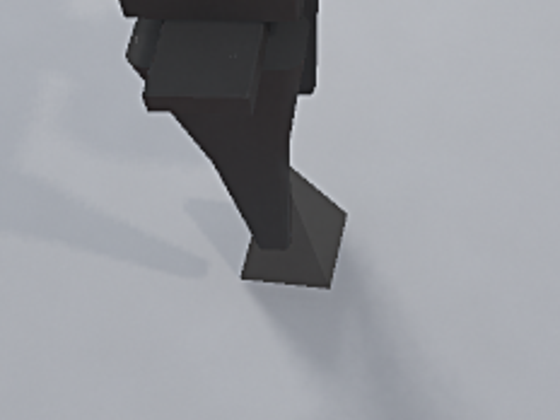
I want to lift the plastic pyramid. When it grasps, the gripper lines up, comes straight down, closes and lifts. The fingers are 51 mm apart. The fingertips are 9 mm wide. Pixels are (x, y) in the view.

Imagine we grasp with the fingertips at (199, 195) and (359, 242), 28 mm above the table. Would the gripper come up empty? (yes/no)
yes
